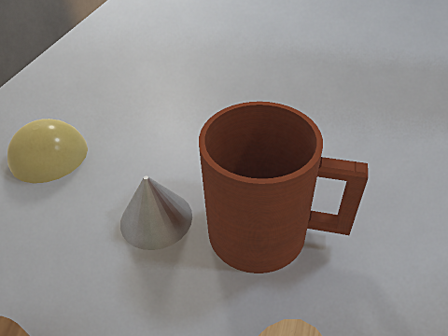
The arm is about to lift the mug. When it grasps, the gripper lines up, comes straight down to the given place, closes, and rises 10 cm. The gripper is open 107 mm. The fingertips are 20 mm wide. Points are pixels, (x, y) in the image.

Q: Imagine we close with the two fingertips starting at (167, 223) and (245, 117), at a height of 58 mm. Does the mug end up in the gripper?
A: No
